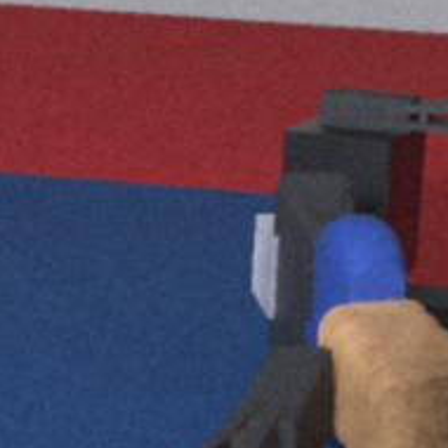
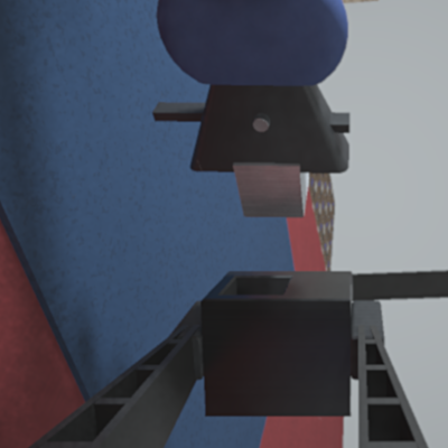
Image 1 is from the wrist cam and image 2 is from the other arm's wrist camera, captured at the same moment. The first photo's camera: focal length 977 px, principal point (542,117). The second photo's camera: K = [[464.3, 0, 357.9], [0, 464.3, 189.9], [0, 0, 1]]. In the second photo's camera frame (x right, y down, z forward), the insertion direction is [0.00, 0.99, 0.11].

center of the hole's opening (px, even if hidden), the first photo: (333,247)
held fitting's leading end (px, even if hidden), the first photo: (292,250)
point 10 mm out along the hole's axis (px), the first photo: (319,257)
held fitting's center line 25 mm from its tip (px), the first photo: (317,283)
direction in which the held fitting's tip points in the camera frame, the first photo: [-0.44, -0.16, 0.88]
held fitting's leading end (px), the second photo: (278,198)
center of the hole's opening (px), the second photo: (257,284)
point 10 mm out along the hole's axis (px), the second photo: (257,253)
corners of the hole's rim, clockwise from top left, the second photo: (236,276), (290,276), (282,294), (220,294)
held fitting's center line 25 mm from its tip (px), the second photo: (268,131)
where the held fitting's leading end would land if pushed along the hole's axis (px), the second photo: (279,284)
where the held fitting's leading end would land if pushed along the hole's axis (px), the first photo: (334,221)

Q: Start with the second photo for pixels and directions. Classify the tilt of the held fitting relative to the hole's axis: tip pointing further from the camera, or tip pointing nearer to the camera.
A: further

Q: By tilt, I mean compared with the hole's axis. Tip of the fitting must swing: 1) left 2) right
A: 1

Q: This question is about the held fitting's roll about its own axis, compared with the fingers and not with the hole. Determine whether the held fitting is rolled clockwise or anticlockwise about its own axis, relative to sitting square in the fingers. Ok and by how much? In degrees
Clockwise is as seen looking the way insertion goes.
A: clockwise, 6.8°

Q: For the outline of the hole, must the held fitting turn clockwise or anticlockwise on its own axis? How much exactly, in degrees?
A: clockwise, 0.1°

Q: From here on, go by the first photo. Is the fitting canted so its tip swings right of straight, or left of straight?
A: Left

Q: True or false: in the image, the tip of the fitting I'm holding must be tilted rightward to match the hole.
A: True
